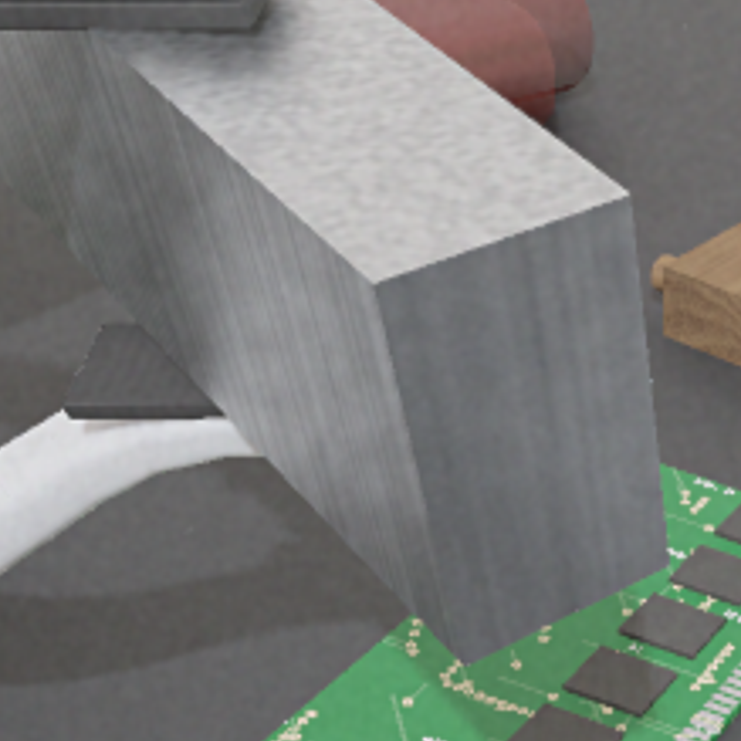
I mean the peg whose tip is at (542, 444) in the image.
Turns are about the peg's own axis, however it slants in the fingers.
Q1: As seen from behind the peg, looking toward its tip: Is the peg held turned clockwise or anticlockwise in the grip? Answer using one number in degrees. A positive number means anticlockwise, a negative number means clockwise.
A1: 6

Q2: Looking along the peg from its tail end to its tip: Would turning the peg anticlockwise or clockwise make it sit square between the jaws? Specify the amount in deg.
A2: 6° clockwise
